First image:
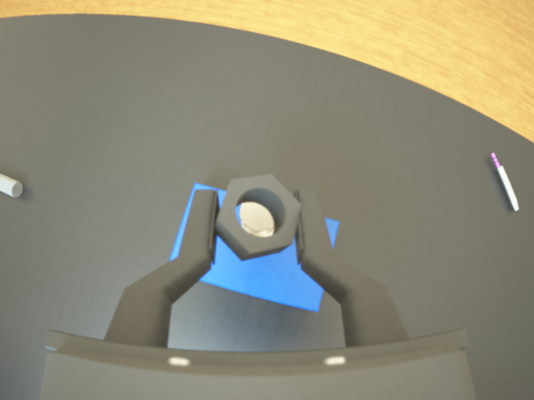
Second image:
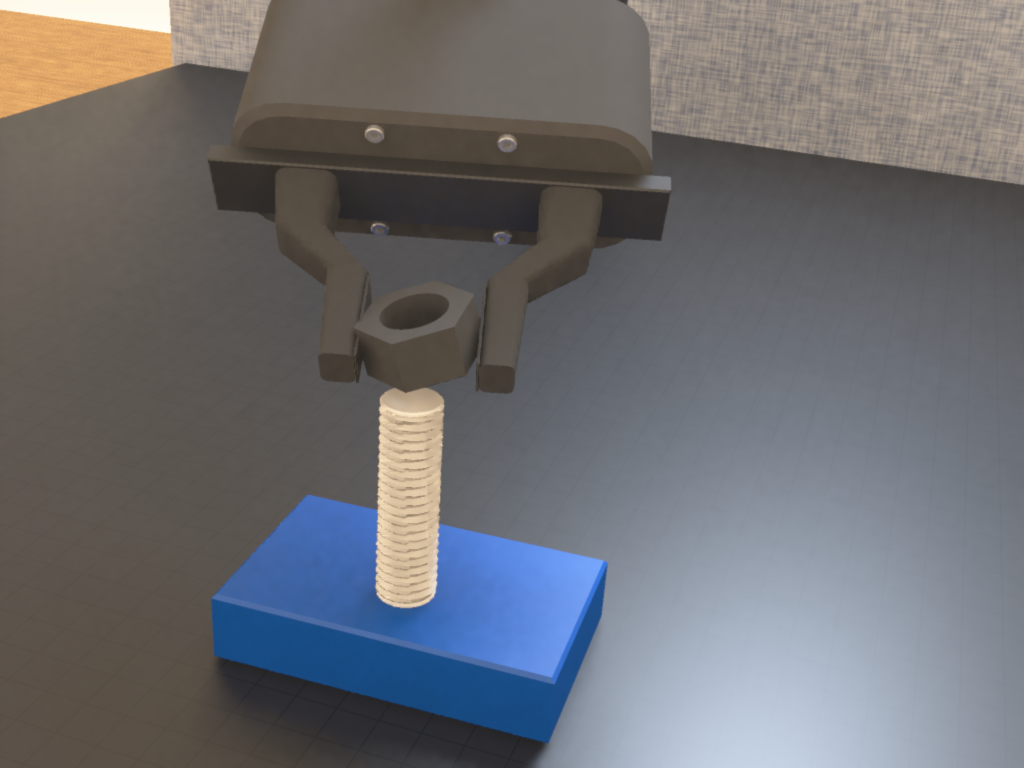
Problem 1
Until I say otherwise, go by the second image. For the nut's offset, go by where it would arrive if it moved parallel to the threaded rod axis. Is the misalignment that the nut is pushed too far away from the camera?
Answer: Yes
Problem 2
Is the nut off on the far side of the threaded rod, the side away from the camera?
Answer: Yes
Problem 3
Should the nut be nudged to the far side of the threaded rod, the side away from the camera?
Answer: No
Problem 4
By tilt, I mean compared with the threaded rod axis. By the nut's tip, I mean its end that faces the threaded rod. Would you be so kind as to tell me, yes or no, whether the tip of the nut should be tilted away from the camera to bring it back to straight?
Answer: No
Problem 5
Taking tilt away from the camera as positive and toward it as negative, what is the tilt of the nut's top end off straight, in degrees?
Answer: -6°
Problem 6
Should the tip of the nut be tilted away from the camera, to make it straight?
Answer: No
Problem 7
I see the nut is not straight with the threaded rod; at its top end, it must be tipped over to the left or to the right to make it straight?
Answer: It must be tipped to the right.
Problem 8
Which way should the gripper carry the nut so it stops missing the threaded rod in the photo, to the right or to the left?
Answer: It should carry it to the left.
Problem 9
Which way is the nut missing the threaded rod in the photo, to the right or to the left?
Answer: It's missing it to the right.
